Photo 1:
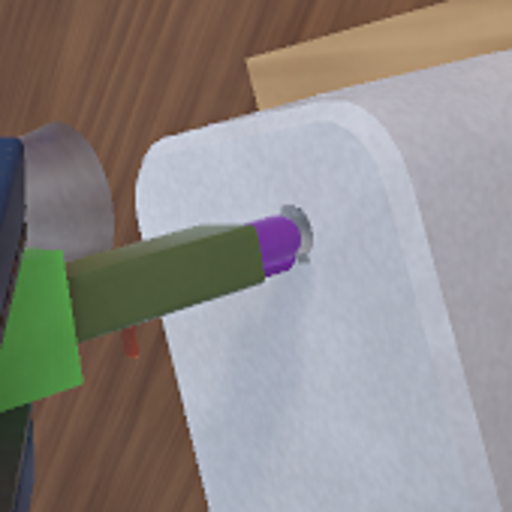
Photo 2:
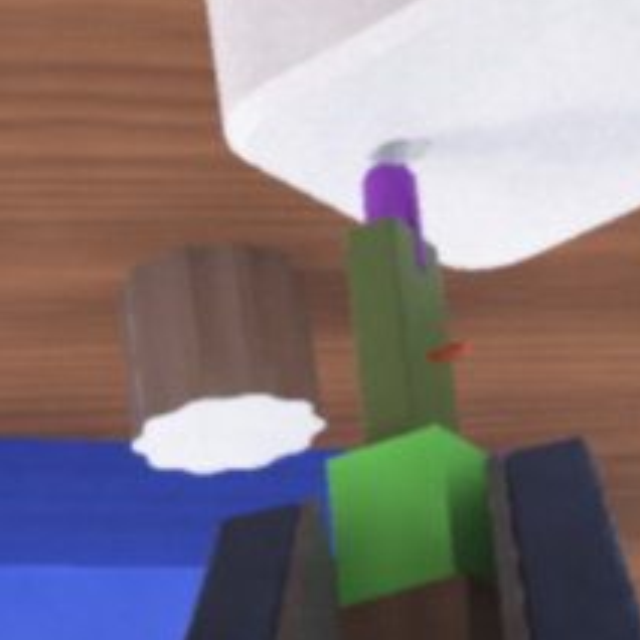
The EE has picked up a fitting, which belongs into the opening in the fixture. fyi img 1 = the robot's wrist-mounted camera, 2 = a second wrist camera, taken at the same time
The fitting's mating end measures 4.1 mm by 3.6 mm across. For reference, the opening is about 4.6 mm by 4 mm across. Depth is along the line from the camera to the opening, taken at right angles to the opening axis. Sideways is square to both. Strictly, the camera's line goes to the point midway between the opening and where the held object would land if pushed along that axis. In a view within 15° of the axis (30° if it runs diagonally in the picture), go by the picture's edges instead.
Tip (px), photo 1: (289, 235)
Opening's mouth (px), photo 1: (294, 230)
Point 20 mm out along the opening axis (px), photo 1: (77, 306)
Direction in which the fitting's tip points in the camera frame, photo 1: [0.78, -0.07, 0.63]
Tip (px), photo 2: (383, 172)
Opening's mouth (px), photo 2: (398, 154)
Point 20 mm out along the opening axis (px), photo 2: (442, 401)
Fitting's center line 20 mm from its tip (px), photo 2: (412, 427)
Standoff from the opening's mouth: 2.4 mm
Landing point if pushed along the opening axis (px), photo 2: (378, 143)
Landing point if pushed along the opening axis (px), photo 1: (313, 227)
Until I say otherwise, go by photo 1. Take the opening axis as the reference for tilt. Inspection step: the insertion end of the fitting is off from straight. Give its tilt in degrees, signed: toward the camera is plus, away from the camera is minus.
-3°
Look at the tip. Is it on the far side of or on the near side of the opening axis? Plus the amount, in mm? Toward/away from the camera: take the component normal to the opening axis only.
2.4 mm to the near side
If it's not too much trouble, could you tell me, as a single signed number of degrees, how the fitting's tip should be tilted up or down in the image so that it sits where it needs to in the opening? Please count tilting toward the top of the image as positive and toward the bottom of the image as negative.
+2°
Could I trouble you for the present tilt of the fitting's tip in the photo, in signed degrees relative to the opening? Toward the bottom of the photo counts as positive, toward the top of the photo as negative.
+2°
